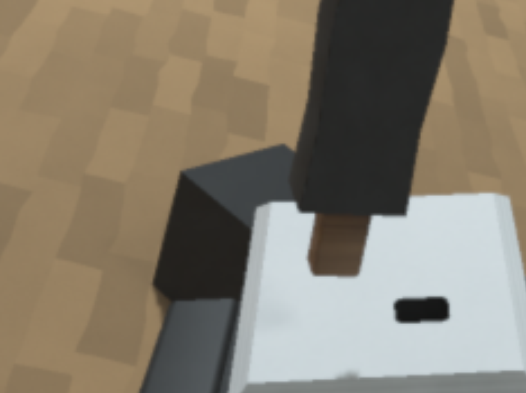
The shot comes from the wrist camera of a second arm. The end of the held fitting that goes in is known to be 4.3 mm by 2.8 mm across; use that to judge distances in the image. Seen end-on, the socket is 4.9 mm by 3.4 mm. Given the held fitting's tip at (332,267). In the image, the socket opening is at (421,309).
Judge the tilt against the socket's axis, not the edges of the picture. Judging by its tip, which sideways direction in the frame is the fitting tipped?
Left
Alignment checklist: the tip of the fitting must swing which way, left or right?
right
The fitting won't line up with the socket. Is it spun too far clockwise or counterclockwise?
It's spun 13° too far counterclockwise.
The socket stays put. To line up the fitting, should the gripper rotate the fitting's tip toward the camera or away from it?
Rotate the tip 4° away from the camera.
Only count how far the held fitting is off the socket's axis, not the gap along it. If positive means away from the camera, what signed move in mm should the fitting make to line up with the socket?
+2 mm
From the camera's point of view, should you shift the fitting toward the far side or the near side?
The far side
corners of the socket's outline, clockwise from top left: (394,299), (447,296), (449,320), (395,323)
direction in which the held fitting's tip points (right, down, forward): [-0.21, 0.87, 0.45]
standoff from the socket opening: 7 mm
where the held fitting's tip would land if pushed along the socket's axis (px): (337,328)
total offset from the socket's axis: 8 mm
